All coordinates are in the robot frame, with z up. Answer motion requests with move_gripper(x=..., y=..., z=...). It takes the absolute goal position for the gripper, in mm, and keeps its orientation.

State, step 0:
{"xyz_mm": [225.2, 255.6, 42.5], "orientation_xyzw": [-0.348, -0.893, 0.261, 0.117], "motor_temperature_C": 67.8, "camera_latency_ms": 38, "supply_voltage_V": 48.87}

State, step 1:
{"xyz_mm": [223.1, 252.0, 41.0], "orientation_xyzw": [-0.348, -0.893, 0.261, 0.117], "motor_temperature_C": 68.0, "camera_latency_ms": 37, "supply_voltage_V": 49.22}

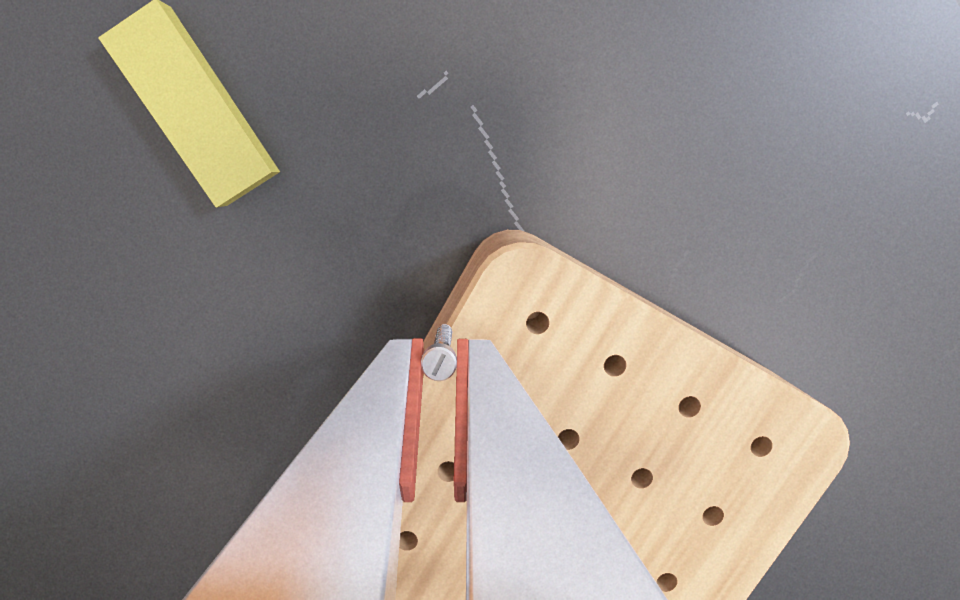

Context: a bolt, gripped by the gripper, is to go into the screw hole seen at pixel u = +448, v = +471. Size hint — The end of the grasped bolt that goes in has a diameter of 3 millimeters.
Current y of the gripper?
252.0

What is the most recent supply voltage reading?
49.22 V

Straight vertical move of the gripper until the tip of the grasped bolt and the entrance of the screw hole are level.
move_gripper(x=223.1, y=252.0, z=40.8)

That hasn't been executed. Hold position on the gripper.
move_gripper(x=223.1, y=252.0, z=41.0)
